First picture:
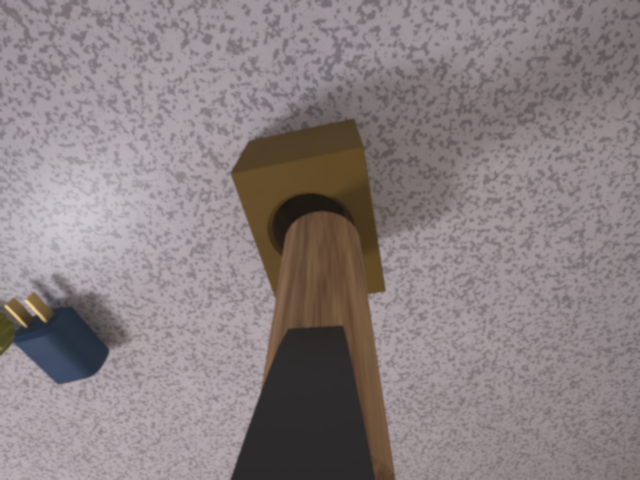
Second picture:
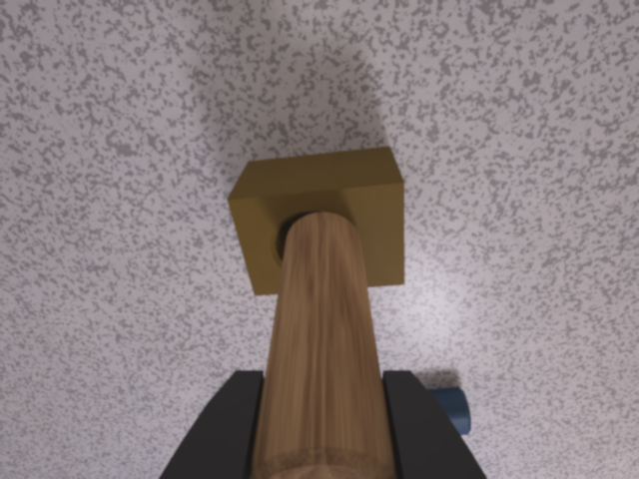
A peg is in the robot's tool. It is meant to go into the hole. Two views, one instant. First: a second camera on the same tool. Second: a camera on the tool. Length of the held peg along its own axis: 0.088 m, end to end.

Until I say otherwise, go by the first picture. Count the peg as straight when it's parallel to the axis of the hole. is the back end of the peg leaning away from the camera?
yes
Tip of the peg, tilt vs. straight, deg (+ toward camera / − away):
2°
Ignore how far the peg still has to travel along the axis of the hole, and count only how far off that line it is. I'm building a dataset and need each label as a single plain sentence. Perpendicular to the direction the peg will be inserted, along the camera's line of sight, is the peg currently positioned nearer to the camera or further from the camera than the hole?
It is positioned further from the camera.
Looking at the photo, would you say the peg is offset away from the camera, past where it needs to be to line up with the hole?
Yes
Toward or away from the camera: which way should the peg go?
Toward the camera
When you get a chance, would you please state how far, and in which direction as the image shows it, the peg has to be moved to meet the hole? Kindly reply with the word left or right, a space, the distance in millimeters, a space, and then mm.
left 5 mm
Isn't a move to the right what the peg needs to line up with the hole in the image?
No
